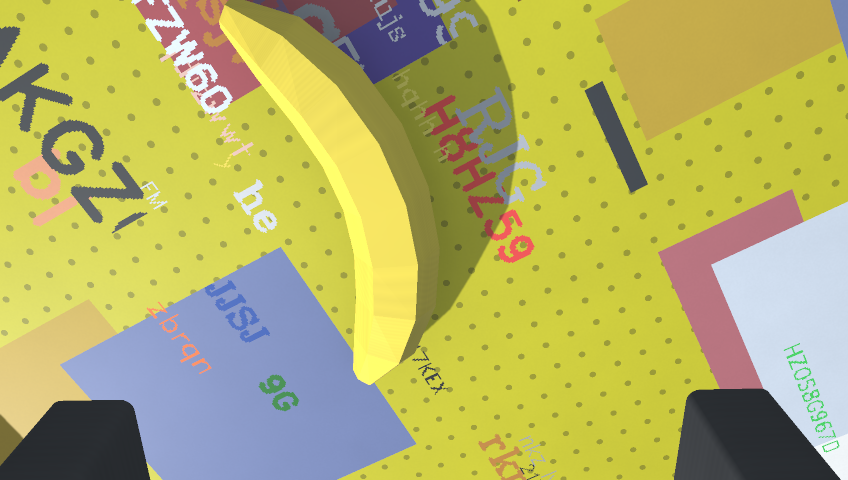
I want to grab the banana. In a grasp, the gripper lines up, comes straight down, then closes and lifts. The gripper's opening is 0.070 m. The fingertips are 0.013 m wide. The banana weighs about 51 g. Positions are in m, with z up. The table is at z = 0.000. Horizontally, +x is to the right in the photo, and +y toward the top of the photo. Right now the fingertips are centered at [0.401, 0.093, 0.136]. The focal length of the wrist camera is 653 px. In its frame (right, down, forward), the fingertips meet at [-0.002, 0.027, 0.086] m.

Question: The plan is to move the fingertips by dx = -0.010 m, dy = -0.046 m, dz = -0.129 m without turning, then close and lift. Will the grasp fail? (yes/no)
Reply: no

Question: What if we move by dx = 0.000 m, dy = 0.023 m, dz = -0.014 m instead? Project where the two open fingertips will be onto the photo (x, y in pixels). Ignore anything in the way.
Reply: [158, 243] and [665, 233]

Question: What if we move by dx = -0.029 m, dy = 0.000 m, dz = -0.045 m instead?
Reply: [87, 292] and [445, 285]

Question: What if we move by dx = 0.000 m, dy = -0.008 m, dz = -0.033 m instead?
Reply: [223, 360] and [606, 353]

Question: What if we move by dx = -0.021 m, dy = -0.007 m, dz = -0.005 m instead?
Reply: [20, 459] and [510, 450]
